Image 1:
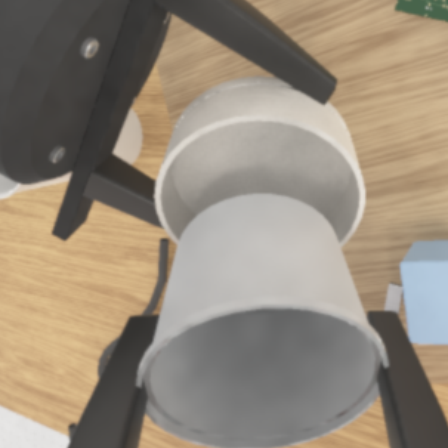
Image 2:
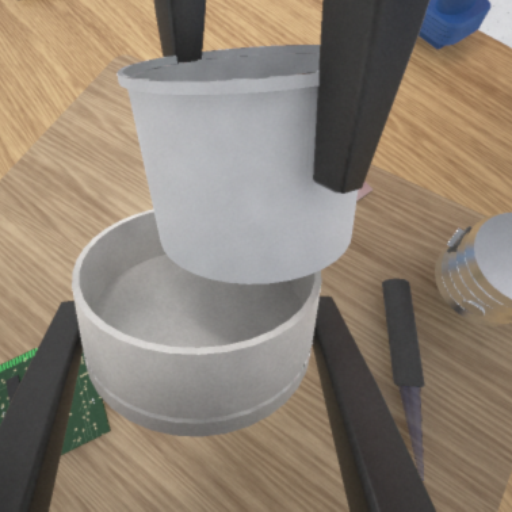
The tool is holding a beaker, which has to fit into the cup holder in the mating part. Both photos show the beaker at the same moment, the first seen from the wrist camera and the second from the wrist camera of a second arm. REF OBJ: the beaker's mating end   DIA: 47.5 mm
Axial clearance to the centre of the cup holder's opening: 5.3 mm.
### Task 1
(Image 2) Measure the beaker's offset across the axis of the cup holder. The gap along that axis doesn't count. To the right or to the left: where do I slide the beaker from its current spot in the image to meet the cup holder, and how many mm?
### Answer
To the left, 13.5 mm

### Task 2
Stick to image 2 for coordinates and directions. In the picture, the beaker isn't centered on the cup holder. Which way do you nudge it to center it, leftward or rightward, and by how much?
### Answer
Leftward, 13.5 mm

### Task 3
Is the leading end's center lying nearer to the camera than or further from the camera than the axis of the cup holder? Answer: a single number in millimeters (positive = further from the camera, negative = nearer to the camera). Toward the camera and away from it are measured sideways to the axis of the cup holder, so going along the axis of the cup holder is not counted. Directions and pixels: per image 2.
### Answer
7.8

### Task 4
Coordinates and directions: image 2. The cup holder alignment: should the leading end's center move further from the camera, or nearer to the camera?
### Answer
Nearer

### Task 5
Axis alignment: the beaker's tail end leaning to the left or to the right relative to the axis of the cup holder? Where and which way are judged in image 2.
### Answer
Left
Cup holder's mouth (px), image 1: (261, 207)
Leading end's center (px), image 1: (259, 259)
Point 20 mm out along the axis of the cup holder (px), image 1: (261, 260)
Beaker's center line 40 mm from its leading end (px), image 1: (266, 386)
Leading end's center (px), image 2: (253, 225)
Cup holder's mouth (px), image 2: (198, 258)
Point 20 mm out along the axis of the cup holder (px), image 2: (197, 183)
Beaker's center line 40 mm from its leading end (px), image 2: (246, 61)
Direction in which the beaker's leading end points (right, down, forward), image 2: [0.08, 0.91, 0.41]
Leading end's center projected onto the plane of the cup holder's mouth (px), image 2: (252, 242)
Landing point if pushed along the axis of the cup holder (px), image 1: (259, 246)
